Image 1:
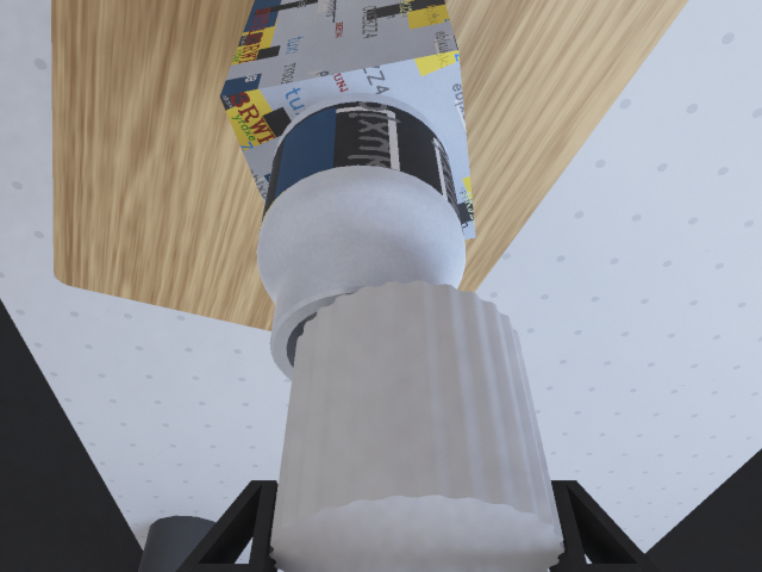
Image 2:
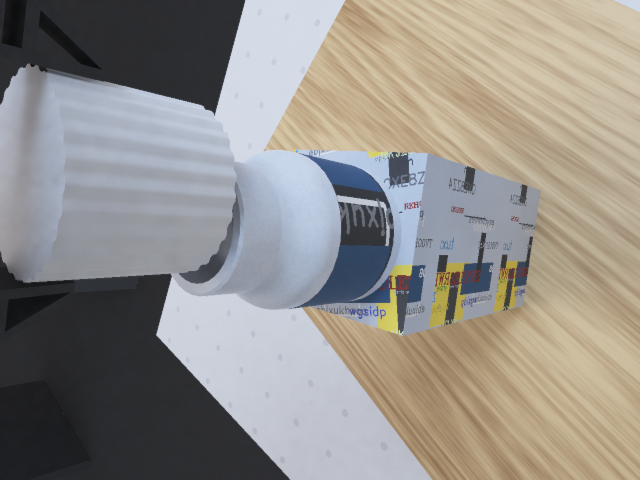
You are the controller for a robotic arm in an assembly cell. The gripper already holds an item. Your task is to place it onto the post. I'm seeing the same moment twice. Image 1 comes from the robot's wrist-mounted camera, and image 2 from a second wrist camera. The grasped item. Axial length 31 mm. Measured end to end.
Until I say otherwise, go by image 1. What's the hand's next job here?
Move the item 7.6 mm left and 2.5 mm away from the camera. Then guide it straight on.
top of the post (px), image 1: (362, 353)
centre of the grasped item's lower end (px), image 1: (407, 359)
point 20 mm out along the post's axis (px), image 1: (362, 460)
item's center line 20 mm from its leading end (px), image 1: (412, 473)
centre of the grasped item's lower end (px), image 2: (183, 188)
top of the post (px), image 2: (196, 226)
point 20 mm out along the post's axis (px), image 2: (108, 221)
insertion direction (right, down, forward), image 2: [0.65, 0.02, 0.76]
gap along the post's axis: 3.6 mm
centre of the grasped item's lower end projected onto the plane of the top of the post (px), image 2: (196, 190)
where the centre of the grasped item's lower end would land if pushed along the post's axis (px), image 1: (406, 342)

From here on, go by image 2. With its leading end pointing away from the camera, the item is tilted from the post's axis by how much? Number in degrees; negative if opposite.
0

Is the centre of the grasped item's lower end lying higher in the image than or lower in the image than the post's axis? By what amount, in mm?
8.0 mm higher

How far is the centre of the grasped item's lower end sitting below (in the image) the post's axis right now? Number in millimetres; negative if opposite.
-8.0
